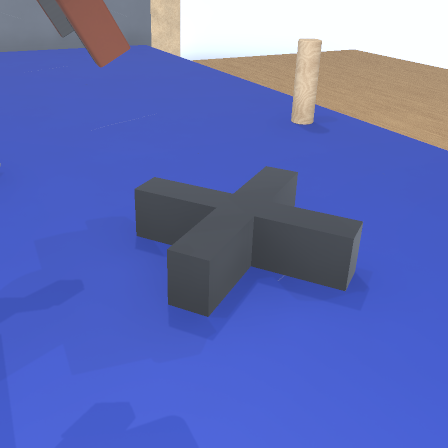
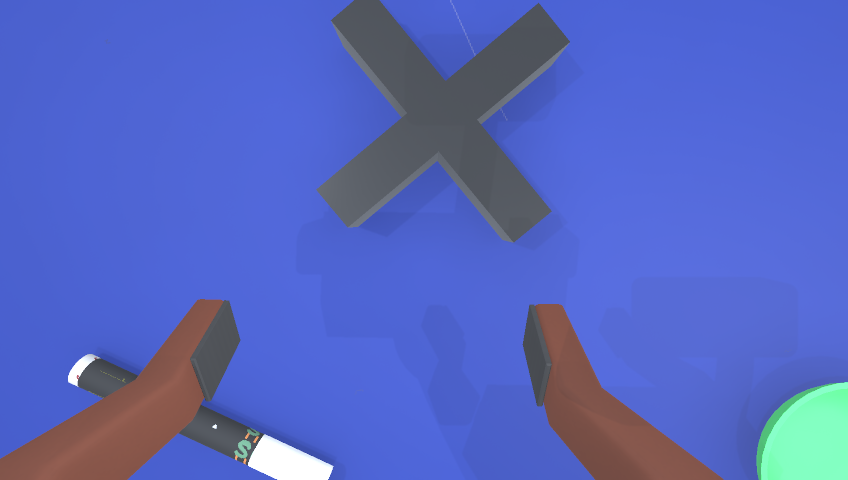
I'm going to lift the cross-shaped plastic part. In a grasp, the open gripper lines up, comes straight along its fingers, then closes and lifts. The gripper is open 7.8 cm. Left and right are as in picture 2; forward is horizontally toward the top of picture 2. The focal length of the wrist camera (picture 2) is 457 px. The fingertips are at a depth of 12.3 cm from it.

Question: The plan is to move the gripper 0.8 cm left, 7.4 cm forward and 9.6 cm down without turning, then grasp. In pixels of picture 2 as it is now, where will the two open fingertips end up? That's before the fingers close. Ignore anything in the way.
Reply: (302, 121) and (466, 123)

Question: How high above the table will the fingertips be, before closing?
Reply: 2.3 cm

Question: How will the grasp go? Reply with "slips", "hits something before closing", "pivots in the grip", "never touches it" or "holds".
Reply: hits something before closing
